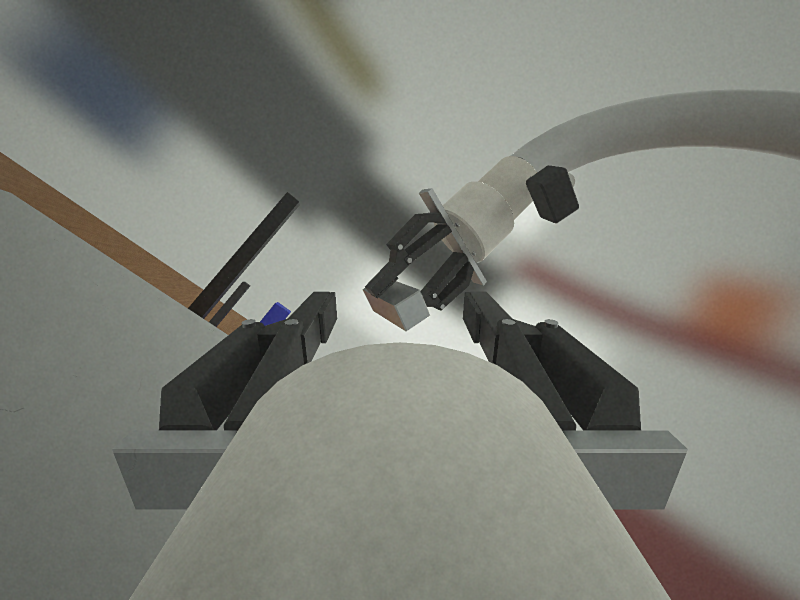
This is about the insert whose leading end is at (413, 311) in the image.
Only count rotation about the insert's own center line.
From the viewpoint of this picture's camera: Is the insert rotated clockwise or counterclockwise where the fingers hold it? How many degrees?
Clockwise, 13 degrees
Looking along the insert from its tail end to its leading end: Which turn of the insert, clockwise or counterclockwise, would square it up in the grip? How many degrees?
Clockwise, 13 degrees
